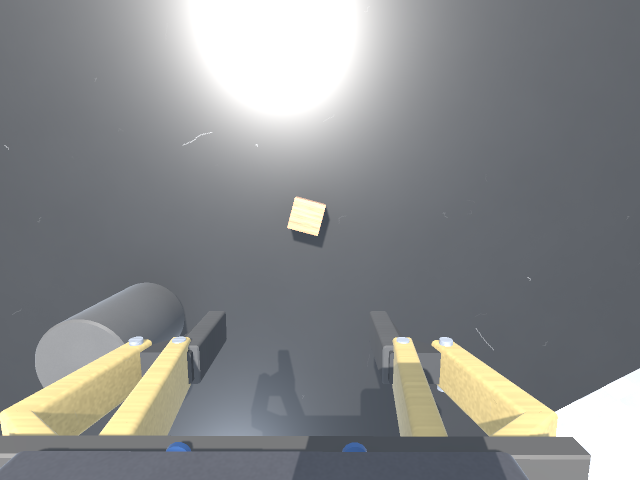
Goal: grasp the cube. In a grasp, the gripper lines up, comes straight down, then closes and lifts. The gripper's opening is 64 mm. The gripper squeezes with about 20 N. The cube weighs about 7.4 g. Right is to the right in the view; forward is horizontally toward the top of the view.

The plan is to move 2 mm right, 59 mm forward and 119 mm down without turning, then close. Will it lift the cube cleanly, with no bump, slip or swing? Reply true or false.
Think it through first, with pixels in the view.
Open fingertips: (268, 191) and (352, 191)
Their height above the table: 8 mm
Way in: clear.
The fingers overlap it by 15 mm from their tips.
They meet a corner or a slope.
That's too steep for friction to hold.
Answer: false

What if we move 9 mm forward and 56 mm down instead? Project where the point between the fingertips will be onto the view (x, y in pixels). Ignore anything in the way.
(303, 275)

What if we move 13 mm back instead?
(297, 353)
